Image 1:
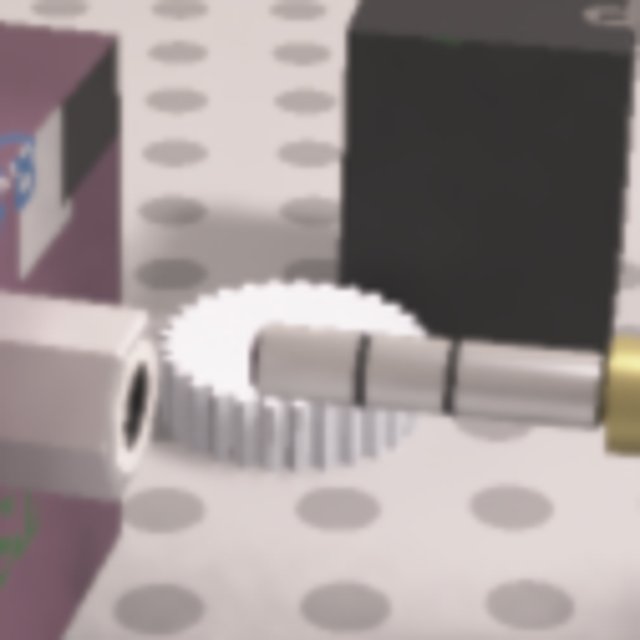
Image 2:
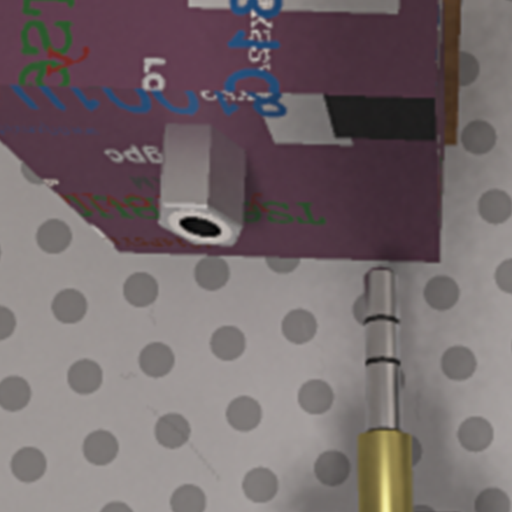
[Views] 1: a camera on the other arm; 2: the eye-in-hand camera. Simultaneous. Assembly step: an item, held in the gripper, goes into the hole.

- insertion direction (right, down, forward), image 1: [-0.98, -0.10, 0.15]
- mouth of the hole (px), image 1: (135, 406)
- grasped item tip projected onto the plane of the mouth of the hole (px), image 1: (235, 356)
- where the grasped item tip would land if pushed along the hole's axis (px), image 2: (381, 264)
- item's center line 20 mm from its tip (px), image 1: (489, 382)
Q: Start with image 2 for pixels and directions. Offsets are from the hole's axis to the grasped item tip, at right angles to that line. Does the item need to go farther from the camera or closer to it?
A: Closer to the camera, by 2.9 mm.
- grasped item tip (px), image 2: (380, 272)
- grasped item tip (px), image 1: (253, 359)
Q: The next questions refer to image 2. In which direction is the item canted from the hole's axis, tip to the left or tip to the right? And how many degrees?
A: 3° left
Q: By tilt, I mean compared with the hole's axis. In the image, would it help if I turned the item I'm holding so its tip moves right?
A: Yes
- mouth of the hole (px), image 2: (200, 227)
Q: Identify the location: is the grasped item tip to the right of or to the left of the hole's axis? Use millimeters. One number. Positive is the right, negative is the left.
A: 30.4
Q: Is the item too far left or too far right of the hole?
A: right
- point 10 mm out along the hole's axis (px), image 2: (197, 287)
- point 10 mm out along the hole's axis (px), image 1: (269, 423)
